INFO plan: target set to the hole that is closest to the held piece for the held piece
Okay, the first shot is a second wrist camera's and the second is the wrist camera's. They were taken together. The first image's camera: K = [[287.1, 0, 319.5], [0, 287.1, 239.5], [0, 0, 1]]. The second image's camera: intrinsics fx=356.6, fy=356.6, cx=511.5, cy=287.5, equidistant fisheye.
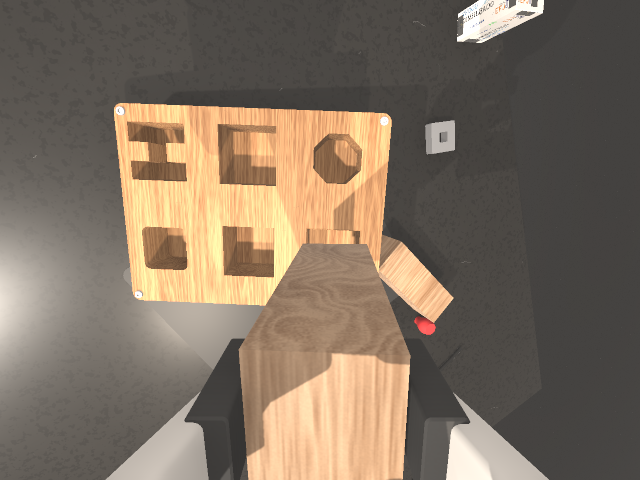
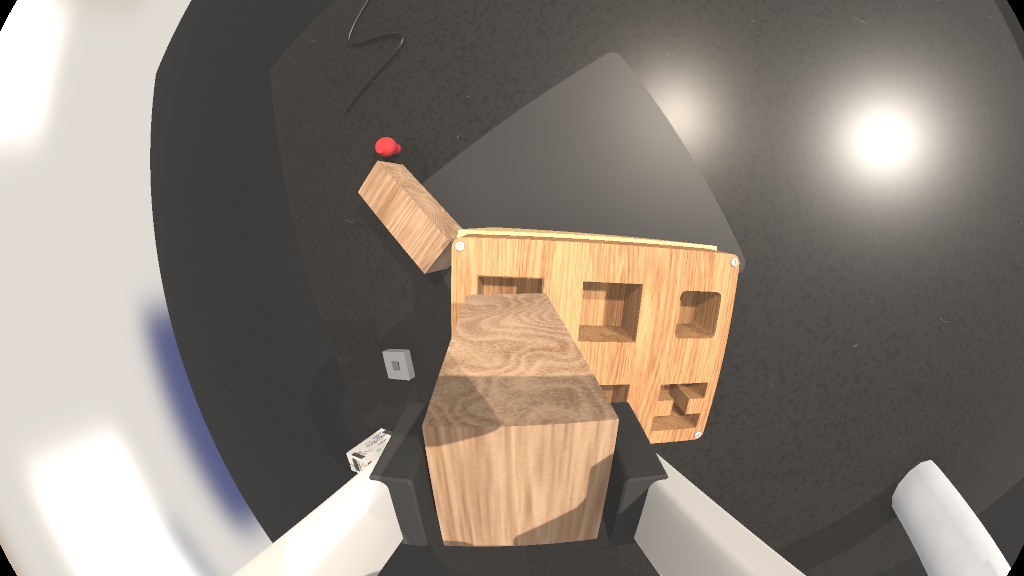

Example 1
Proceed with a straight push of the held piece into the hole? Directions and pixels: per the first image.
Not yet. Tilt the held piece's tail end 3° right, pivoting on its leading end. Roll it 3° clockwise, as seen from its tail end. Then push it straight in.
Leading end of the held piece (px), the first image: (334, 274)
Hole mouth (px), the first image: (332, 255)
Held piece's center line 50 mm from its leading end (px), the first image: (332, 308)
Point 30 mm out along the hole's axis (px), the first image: (333, 267)
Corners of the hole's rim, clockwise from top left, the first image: (307, 229), (360, 231), (356, 281), (306, 279)
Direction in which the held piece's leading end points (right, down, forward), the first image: [0.07, -0.21, 0.98]
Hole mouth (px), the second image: (508, 309)
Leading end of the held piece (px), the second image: (506, 331)
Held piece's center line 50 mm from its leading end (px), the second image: (510, 373)
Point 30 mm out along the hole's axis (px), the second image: (507, 323)
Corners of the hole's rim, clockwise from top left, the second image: (477, 276), (542, 279), (538, 340), (476, 337)
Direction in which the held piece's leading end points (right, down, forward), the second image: [-0.04, -0.21, 0.98]
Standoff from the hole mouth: 44.8 mm
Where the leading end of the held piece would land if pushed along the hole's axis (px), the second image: (508, 309)
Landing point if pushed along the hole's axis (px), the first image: (332, 255)

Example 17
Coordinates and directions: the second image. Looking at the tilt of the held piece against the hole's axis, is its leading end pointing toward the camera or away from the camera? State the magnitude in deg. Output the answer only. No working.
0°
